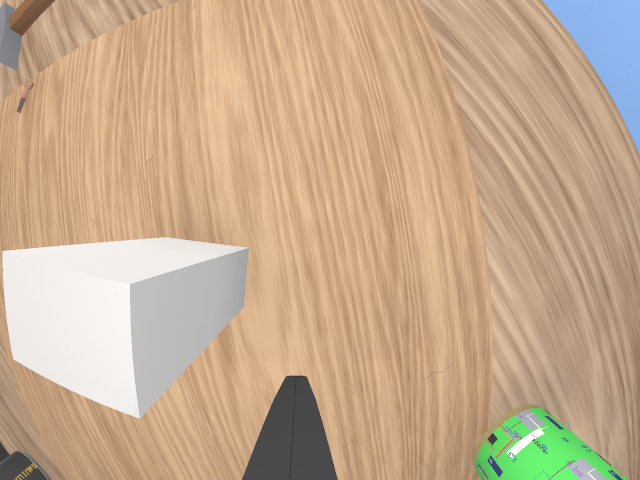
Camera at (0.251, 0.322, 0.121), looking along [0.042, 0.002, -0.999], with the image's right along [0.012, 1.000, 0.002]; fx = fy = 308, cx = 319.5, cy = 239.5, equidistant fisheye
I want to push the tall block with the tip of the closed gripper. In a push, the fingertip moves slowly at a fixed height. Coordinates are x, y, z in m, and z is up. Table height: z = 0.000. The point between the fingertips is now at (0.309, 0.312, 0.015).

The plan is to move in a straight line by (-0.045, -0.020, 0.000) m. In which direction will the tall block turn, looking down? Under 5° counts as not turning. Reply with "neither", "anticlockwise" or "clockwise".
anticlockwise

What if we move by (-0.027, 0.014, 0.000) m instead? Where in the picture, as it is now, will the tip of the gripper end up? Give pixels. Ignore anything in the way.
(334, 314)

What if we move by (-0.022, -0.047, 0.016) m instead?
(155, 336)

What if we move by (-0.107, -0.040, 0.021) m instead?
(167, 81)

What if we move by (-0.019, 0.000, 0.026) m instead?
(288, 366)
